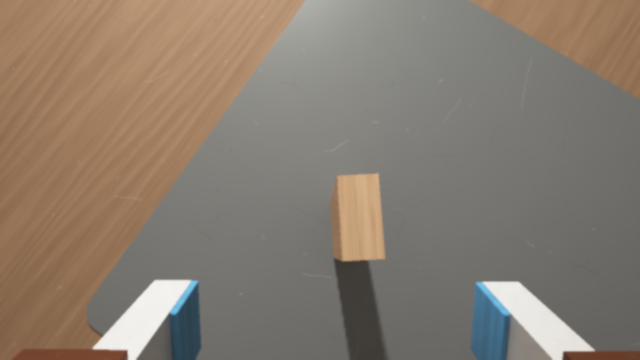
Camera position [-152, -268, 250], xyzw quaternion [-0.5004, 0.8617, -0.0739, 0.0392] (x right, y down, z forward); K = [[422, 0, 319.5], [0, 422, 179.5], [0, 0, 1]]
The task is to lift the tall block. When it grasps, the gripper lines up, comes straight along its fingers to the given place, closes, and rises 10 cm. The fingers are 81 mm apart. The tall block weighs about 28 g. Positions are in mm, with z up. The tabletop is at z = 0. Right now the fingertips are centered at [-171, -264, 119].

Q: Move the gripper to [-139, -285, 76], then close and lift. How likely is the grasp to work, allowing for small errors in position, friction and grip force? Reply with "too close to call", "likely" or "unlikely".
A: likely

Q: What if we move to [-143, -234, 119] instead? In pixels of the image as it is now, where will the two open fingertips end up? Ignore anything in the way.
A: [69, 283] and [339, 285]

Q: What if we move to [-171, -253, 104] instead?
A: [183, 324] and [428, 325]

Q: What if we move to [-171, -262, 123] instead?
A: [189, 320] and [470, 321]
